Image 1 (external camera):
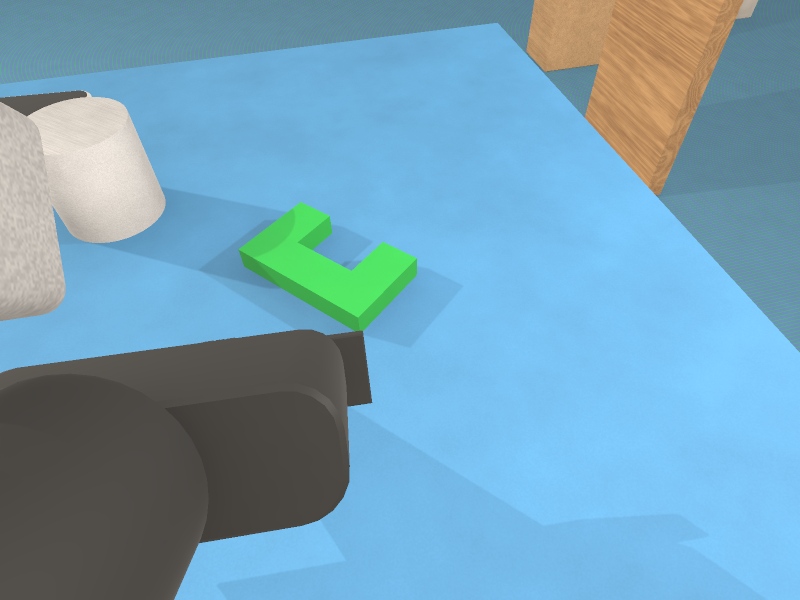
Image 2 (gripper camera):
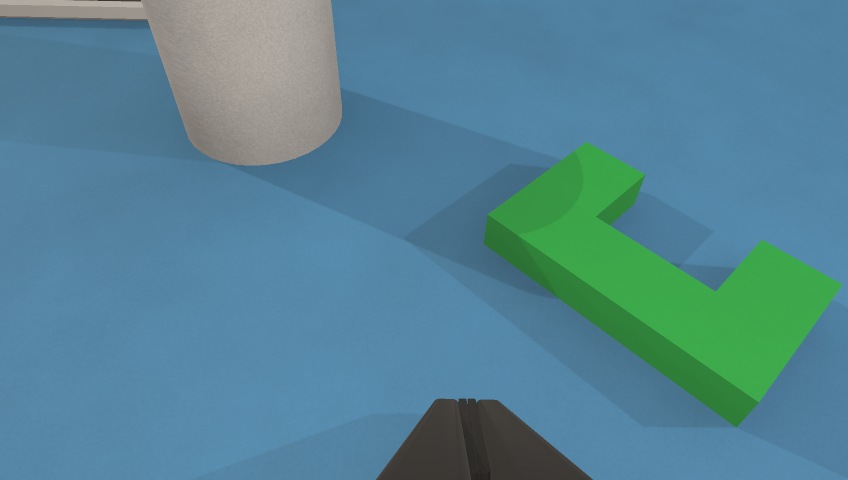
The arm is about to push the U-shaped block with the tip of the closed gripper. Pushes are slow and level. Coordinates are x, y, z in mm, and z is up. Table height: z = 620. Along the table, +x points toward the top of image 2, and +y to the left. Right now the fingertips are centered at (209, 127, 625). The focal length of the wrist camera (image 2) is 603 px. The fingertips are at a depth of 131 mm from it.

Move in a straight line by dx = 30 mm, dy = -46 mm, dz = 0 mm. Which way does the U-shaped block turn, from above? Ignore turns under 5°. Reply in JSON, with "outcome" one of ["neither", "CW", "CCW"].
{"outcome": "CCW"}
